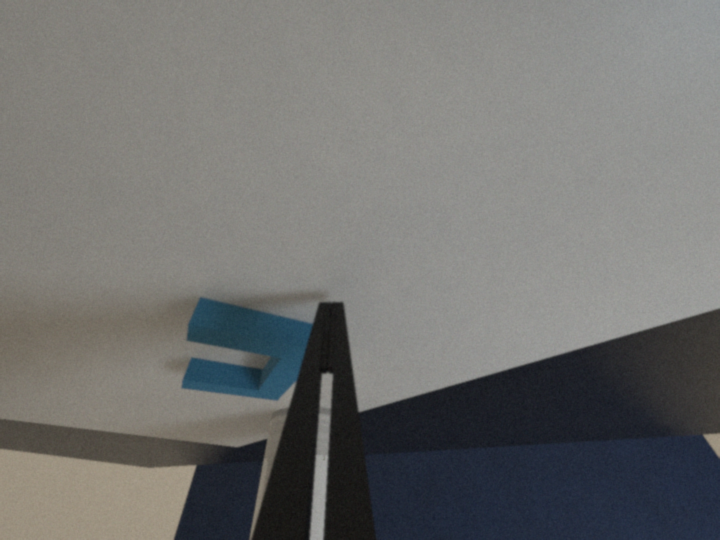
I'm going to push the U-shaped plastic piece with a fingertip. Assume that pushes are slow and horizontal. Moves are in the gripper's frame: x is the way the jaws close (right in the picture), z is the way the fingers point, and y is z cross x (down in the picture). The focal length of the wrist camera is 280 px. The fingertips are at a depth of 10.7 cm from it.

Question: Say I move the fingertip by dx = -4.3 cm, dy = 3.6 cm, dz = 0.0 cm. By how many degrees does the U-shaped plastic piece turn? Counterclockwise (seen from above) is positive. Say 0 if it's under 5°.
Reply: 16
